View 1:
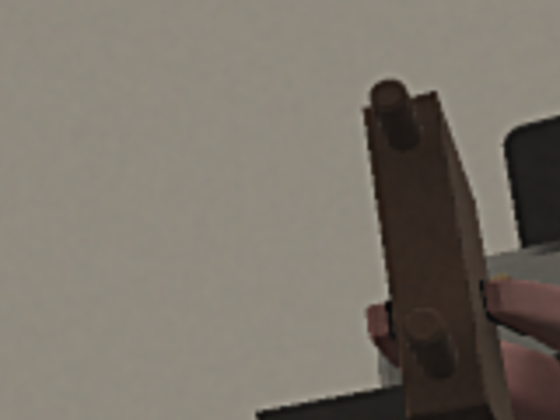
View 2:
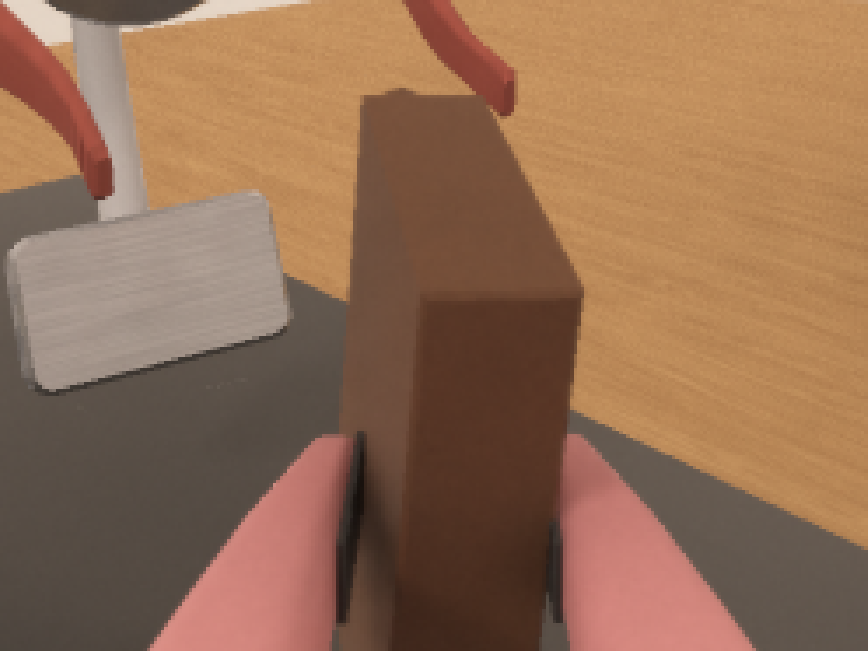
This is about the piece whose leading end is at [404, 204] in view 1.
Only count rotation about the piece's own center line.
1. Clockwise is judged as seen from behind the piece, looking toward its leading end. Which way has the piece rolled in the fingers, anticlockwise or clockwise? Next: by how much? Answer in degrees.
clockwise, 5.1 deg
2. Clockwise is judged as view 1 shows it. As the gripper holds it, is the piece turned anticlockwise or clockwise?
anticlockwise
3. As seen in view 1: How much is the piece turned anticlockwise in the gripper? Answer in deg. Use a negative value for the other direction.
5.1
